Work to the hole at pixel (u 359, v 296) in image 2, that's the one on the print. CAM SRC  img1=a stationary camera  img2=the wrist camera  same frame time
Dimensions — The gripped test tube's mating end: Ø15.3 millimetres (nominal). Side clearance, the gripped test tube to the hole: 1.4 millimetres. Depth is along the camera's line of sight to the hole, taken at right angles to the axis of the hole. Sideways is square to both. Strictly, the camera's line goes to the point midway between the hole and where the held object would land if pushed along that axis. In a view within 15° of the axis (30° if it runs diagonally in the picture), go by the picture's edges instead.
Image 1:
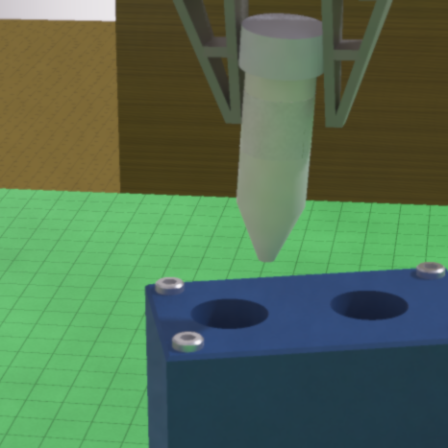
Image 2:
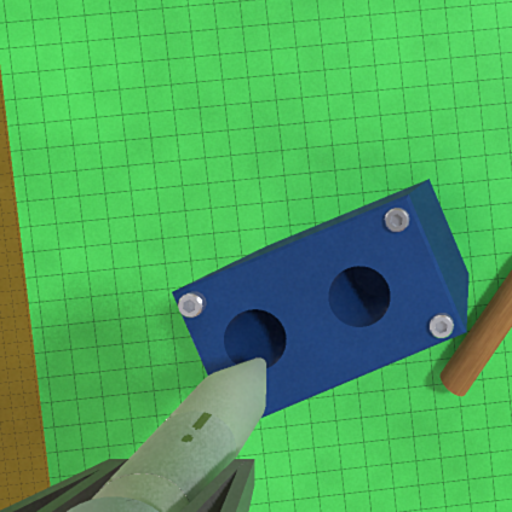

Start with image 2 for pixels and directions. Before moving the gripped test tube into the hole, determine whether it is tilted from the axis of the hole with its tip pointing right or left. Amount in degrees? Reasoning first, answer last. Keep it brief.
Tip at (258, 364)
30 mm back along its center line: (182, 464)
If it were straight, that would be at (168, 456)
The difference has a component of 15.5 px right
At about 5.51 px/mm, that's 15.5 / 5.51 = 2.8 mm
Its rear end leans asin(2.8 / 30) = 5° that way, so its tip points left
Final answer: Left, 5°
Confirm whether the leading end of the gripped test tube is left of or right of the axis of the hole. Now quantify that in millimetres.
Left, 8.3 mm
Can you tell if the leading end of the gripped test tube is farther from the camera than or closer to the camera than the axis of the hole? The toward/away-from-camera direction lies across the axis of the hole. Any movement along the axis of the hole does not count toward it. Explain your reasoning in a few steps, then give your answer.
Image 2: tip at (258, 364), hole at (359, 296)
Image 1: tip at (266, 258), hole at (369, 305)
Let g be the gap along the axis, d the offset away from image 2's camera, and s the offset to the right in image 2
s ≈ -8.3 mm
In image 2 it looks 26.6 mm out along the axis: 0.43 g + 0.9 d + 0.07 s = 26.6
In image 1 it looks 9.7 mm out along the axis: 0.92 g - 0.25 d - 0.29 s = 9.7
Solving: g = 14.3 mm, d = 23.4 mm
Final answer: Farther
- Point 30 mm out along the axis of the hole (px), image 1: (372, 182)
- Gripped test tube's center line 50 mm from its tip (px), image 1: (283, 47)
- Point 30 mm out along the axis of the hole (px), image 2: (319, 349)
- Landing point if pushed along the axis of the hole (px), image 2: (284, 338)
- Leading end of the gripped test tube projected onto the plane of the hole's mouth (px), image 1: (266, 316)
